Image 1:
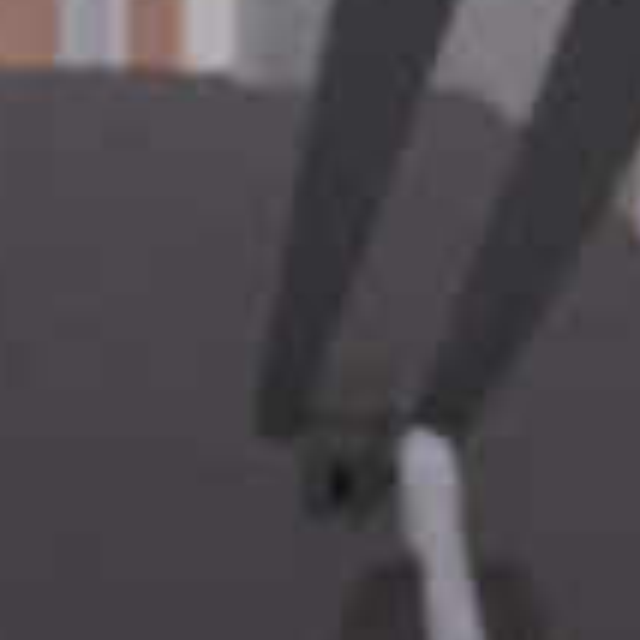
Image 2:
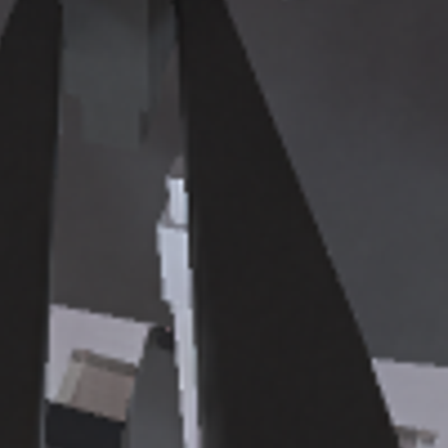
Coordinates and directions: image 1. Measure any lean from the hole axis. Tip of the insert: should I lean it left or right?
Right.
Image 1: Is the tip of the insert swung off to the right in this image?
No.
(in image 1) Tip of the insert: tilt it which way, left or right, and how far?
4° to the right
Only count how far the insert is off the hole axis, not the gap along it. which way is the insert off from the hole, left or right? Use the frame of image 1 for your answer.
right
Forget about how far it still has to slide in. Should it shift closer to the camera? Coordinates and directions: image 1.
No
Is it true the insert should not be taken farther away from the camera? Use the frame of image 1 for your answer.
No
